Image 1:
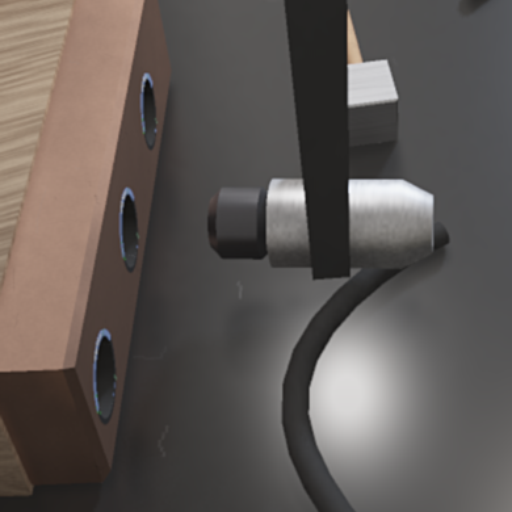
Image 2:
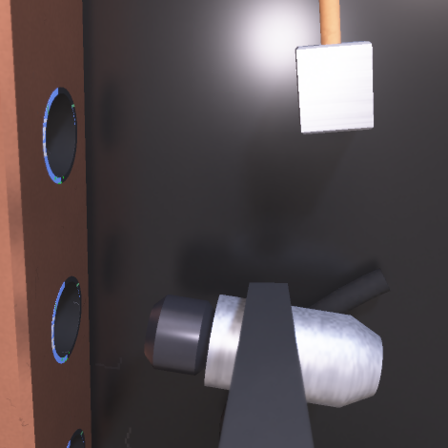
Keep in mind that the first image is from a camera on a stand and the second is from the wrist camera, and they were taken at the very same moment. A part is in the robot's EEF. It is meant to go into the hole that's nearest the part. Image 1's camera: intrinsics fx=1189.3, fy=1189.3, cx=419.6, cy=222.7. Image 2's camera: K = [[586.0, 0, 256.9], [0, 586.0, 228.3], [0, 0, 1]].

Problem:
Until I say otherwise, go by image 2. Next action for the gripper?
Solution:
Swing the part's tail end 4 degrees up in the image, pivoting on its leading end. Shift the part 0.8 mm up in the image and 1.3 mm away from the camera. Then guide it straight in.
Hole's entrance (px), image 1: (129,230)
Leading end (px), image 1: (212,223)
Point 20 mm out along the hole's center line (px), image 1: (216,227)
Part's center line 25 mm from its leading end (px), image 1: (321,223)
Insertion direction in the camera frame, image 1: [-1.00, 0.04, -0.03]
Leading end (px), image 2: (151,329)
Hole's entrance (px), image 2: (67,319)
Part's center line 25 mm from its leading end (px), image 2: (261,347)
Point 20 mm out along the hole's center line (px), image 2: (155,326)
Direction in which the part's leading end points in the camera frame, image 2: [-0.99, -0.16, 0.01]
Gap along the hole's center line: 19.3 mm
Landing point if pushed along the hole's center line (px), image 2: (65,322)
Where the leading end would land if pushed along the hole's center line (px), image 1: (128,226)
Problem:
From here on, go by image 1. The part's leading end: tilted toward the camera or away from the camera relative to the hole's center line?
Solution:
Away
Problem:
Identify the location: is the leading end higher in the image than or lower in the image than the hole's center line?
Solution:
Higher
